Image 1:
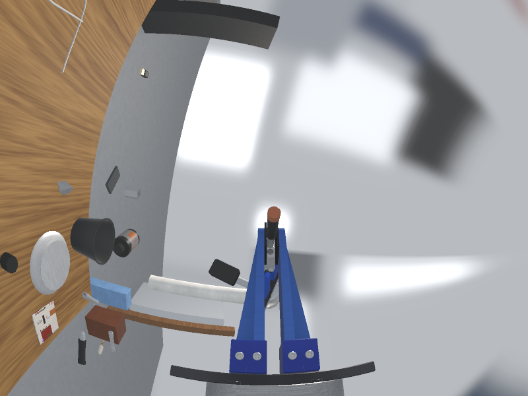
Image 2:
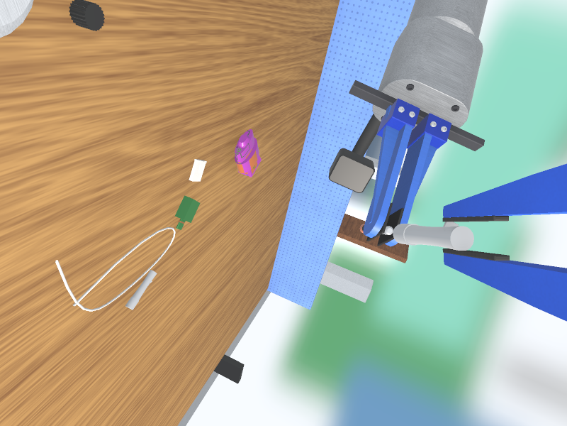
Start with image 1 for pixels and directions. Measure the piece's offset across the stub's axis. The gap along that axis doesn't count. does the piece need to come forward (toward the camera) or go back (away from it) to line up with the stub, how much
forward, 1.0 mm
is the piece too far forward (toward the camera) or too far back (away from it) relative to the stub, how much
too far back, 1.0 mm
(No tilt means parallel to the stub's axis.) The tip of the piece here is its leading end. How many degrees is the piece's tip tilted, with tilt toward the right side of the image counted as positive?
-3°
